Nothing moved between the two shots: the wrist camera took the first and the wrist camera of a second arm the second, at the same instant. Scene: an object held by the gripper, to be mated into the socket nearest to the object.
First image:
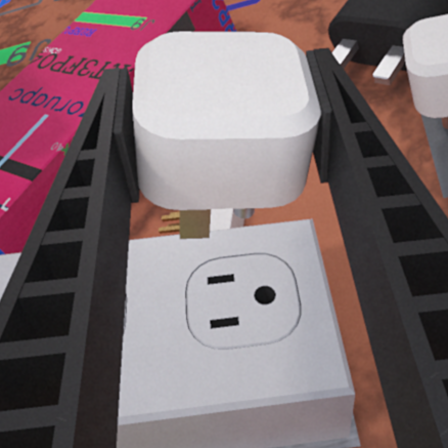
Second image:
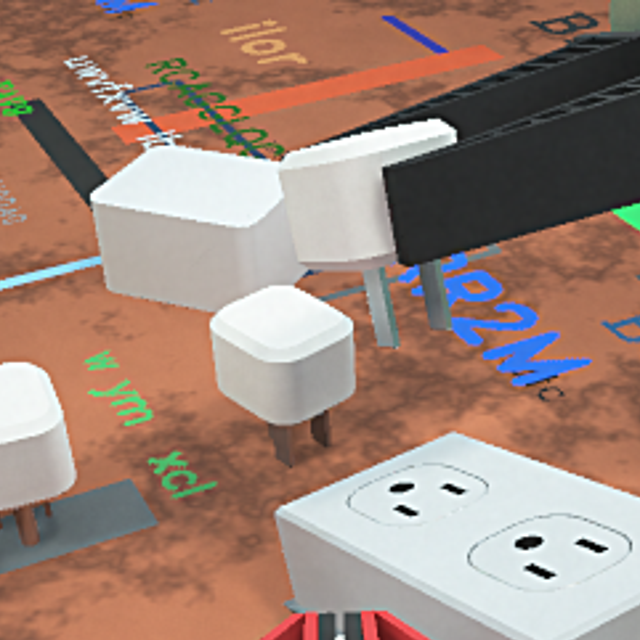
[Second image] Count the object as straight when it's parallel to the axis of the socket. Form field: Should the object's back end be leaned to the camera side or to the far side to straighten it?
The back end should be leaned 7° to the camera side.
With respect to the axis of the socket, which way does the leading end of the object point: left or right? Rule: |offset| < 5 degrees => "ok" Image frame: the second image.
ok
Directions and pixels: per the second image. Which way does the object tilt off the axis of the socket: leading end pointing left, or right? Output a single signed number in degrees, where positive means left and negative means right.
-1
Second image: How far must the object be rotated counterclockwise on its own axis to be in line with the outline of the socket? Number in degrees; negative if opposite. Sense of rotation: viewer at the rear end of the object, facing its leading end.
1
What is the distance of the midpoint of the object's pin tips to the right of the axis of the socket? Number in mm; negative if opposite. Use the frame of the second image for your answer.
3.0
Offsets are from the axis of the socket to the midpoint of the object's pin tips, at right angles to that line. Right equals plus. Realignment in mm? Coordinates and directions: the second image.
-3.0 mm
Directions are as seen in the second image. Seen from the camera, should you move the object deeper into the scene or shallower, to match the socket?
Deeper
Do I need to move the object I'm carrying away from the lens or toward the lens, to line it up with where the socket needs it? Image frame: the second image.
I need to move it away from the lens.
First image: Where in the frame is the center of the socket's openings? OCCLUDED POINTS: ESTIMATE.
(242, 297)
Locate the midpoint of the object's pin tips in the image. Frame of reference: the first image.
(217, 212)
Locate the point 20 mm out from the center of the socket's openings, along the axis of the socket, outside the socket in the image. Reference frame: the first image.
(237, 250)
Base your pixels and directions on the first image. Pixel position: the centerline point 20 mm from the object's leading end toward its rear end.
(221, 148)
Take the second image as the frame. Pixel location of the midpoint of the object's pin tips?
(402, 337)
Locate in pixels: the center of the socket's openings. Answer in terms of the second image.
(416, 494)
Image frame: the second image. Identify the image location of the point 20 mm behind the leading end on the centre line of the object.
(382, 238)
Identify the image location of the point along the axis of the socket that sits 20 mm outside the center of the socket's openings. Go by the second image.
(400, 408)
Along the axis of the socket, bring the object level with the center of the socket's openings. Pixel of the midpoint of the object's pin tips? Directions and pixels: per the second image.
(431, 496)
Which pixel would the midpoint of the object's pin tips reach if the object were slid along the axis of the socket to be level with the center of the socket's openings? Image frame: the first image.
(228, 303)
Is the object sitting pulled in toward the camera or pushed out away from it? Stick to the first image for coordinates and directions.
Pulled in toward the camera, 1.2 mm.
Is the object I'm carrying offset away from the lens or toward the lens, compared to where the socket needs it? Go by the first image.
It's offset toward the lens.
